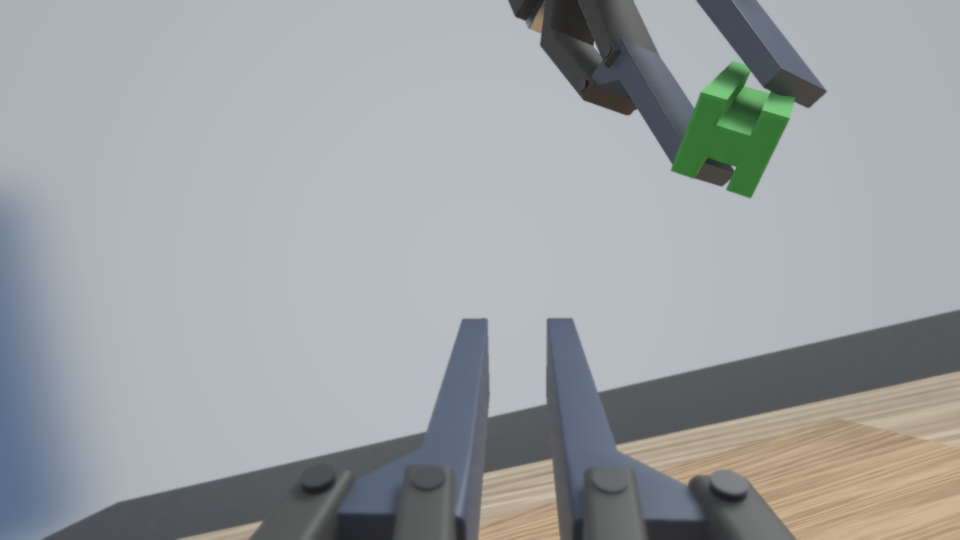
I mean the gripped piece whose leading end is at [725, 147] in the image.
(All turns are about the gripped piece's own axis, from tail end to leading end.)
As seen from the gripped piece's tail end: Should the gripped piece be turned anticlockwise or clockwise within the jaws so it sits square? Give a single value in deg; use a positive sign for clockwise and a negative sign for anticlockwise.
-23
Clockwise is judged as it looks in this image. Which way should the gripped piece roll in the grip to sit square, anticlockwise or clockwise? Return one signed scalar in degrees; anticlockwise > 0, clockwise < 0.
-23
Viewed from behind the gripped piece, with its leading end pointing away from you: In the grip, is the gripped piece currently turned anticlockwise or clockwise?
Clockwise
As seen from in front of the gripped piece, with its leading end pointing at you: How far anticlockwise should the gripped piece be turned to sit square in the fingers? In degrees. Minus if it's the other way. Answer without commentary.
-23
